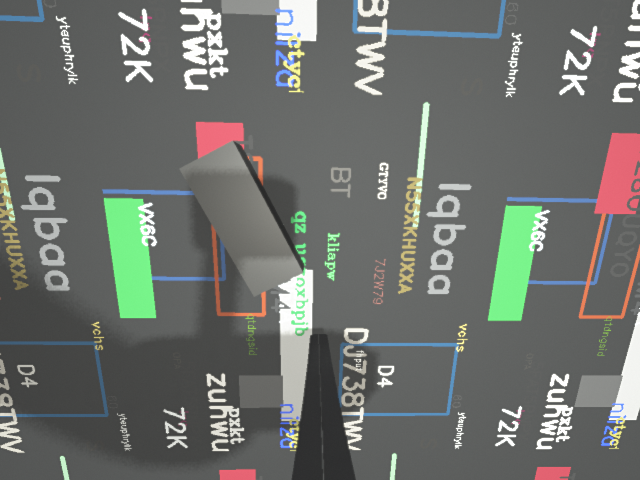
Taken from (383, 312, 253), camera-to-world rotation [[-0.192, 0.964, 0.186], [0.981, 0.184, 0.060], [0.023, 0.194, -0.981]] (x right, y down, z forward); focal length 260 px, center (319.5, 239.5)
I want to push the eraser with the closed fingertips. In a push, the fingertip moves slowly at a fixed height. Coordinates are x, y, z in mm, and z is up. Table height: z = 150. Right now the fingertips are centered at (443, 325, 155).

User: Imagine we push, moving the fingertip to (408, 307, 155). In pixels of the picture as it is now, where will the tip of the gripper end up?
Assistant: (288, 251)

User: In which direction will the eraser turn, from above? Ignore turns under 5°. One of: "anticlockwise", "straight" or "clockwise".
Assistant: anticlockwise

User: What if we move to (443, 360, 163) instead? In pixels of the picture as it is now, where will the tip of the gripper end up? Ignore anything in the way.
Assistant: (405, 364)

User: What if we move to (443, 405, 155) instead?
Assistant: (499, 369)
